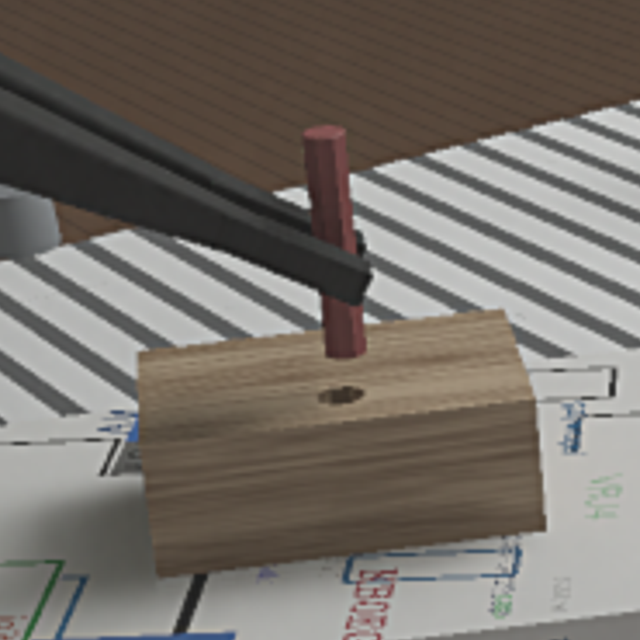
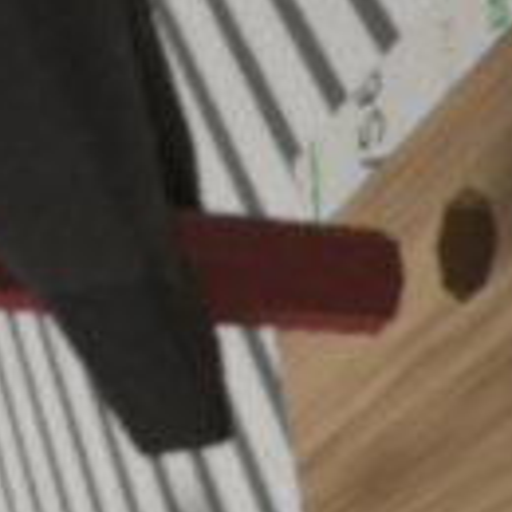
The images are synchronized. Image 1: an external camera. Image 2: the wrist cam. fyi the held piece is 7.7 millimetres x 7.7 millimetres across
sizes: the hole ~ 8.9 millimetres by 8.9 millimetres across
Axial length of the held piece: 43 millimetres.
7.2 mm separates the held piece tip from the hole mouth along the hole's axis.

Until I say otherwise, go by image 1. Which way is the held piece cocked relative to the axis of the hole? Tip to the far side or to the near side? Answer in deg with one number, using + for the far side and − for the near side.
0.4
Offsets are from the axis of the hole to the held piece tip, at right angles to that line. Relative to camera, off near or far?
Far
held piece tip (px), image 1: (346, 352)
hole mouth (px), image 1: (341, 395)
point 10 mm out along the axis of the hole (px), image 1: (335, 345)
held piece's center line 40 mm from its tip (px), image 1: (324, 147)
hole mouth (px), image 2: (465, 244)
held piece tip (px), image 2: (382, 282)
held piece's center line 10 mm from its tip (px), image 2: (263, 272)
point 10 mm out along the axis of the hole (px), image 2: (354, 233)
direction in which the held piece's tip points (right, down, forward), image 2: [0.83, 0.02, 0.56]
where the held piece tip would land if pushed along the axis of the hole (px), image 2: (460, 289)
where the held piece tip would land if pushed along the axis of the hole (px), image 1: (350, 388)
